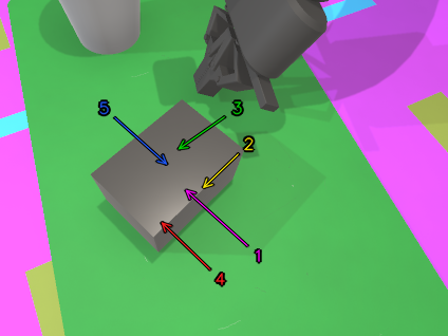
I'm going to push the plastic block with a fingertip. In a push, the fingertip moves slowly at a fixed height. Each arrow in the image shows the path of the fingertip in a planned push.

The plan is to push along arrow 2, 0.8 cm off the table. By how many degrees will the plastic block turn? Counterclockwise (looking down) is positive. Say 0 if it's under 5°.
-23
